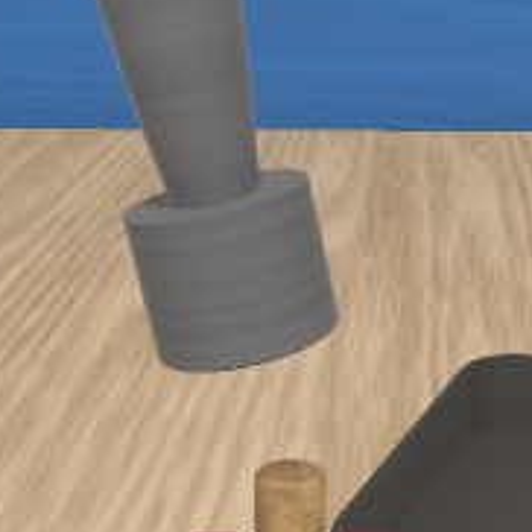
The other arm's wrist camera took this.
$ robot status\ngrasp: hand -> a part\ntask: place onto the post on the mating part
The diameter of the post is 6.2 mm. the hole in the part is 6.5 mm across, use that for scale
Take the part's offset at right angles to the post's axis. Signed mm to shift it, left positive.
-3.4 mm
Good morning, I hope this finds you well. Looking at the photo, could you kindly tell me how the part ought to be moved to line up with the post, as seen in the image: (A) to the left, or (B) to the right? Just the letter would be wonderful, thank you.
B
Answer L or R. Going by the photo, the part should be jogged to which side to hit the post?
R
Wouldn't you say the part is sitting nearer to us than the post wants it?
Yes
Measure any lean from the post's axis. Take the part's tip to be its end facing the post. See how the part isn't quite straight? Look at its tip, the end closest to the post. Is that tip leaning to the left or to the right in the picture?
Right
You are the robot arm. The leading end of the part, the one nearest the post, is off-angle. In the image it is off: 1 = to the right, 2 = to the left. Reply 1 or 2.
1
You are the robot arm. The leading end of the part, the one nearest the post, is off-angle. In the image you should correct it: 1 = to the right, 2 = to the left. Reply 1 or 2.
2
